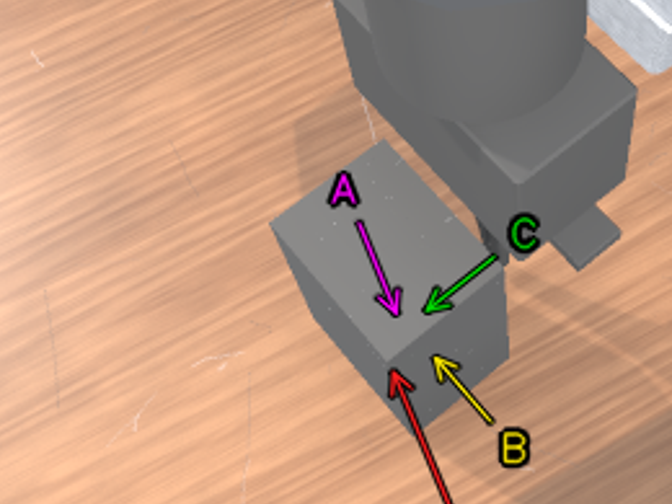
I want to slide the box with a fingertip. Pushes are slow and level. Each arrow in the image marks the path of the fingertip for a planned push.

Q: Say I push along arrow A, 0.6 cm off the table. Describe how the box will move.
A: It slides along with almost no turn.
